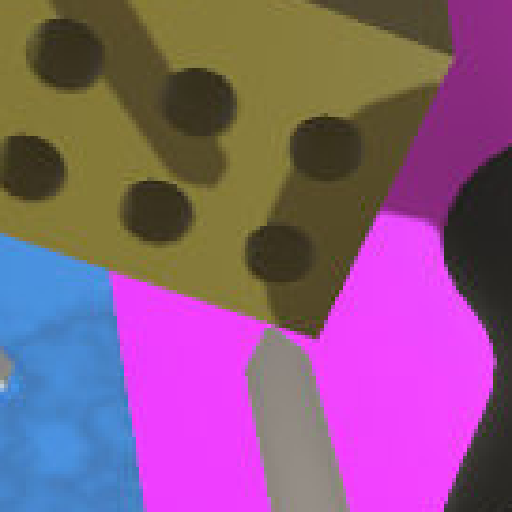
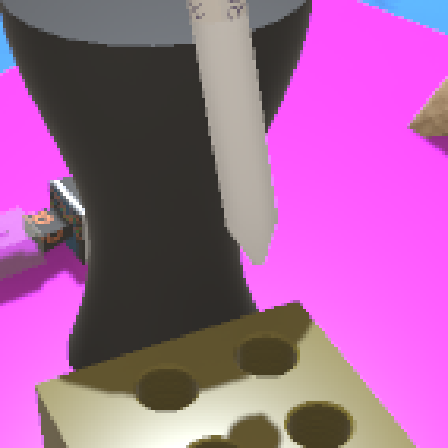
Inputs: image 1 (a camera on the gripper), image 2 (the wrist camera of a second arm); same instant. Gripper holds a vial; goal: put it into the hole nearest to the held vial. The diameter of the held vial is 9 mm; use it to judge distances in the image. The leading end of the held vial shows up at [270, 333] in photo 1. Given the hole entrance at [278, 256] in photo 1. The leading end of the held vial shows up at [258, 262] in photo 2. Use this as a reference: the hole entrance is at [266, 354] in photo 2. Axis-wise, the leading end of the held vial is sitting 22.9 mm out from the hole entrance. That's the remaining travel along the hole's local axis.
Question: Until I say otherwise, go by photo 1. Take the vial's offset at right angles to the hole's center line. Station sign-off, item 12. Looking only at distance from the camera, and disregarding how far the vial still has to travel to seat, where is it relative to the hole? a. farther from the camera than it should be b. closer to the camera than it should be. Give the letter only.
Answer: b
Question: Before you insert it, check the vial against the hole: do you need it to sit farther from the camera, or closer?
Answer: Farther
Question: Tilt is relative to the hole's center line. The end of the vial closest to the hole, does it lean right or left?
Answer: It leans left.
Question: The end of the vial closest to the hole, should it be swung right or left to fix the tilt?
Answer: It should be swung right.
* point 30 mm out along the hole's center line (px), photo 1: [261, 377]
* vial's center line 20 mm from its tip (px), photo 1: [291, 428]
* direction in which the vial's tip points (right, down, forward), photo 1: [-0.22, -0.45, 0.87]
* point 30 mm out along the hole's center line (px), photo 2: [271, 225]
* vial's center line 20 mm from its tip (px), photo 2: [242, 159]
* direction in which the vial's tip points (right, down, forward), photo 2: [0.14, 0.79, 0.59]
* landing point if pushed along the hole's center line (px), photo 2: [256, 358]
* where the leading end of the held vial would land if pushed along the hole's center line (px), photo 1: [282, 244]
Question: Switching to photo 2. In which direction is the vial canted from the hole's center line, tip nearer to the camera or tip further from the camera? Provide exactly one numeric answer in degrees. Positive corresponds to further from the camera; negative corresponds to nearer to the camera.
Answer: -8.6
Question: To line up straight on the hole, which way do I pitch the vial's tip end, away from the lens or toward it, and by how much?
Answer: Away from the lens, 8.6°
